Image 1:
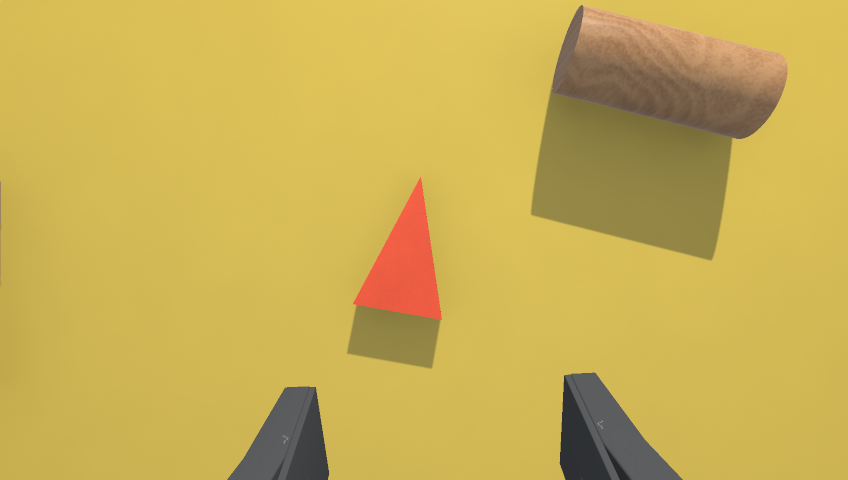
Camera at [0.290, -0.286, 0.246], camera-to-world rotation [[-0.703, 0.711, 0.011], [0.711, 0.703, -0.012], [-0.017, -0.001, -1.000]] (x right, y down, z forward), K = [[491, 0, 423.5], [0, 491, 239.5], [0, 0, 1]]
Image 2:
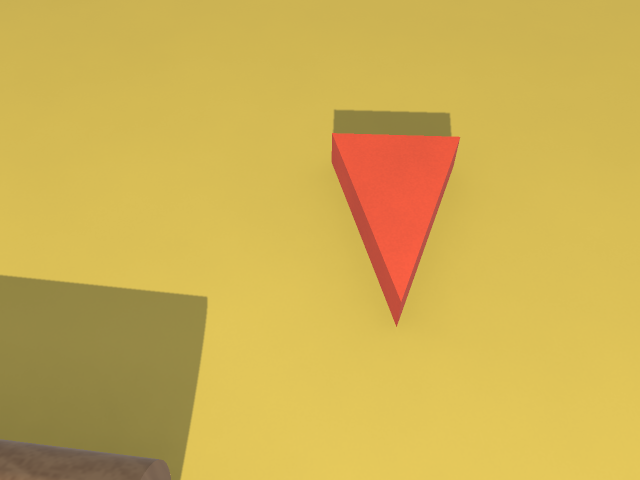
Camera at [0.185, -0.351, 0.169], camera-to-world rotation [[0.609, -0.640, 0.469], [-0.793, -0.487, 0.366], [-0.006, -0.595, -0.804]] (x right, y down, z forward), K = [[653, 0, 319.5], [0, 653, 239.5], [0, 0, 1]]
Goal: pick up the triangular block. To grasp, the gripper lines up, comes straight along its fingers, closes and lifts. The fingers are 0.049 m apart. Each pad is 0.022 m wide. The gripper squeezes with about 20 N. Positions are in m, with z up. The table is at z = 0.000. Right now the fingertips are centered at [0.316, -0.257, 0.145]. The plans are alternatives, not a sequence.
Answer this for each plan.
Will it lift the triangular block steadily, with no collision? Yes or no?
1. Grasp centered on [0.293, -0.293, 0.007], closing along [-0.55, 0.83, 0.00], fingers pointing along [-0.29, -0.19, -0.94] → Yes
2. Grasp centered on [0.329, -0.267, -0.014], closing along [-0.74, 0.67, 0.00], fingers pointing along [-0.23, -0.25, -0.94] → No
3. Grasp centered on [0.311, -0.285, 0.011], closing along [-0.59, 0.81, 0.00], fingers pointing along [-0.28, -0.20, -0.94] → Yes
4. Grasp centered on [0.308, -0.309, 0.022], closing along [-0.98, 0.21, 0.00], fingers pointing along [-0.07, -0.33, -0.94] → No
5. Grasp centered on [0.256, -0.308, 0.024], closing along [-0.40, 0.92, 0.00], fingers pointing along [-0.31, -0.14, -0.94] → No
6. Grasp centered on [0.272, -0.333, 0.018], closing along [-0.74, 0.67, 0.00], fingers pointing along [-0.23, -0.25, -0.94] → No
